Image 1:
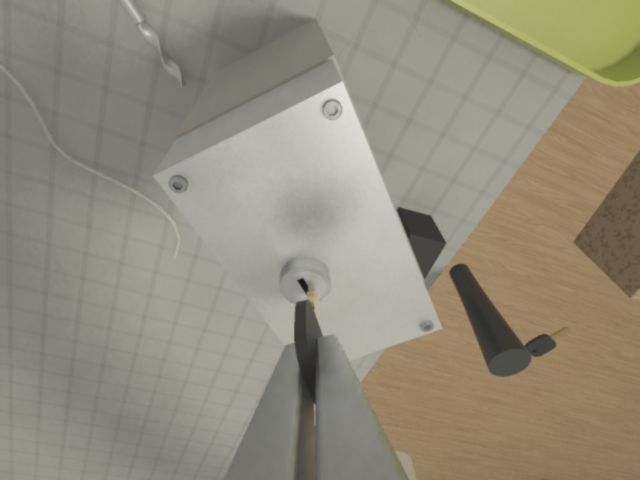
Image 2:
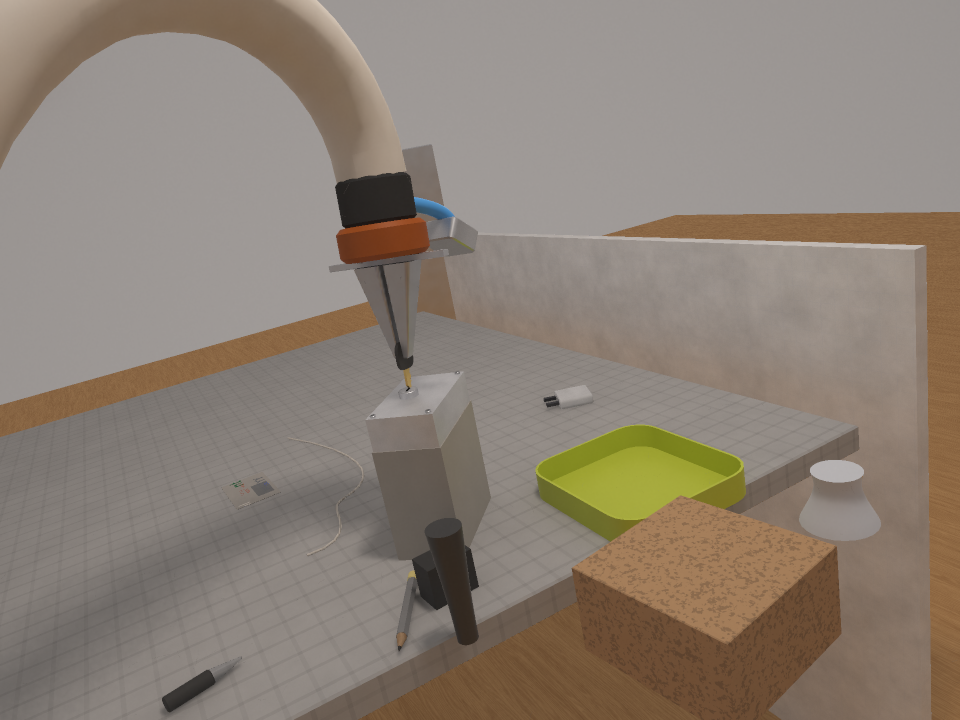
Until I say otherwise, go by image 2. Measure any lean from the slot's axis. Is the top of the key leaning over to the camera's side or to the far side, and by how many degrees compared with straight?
To the far side, 6 degrees.

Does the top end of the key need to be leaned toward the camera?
Yes

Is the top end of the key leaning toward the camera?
No

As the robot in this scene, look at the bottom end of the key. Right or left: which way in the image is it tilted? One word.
left

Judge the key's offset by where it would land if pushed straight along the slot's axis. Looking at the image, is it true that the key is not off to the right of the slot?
No

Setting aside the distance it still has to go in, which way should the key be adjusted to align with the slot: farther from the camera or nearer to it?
Farther

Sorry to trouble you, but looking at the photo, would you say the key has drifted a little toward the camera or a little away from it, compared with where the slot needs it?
toward
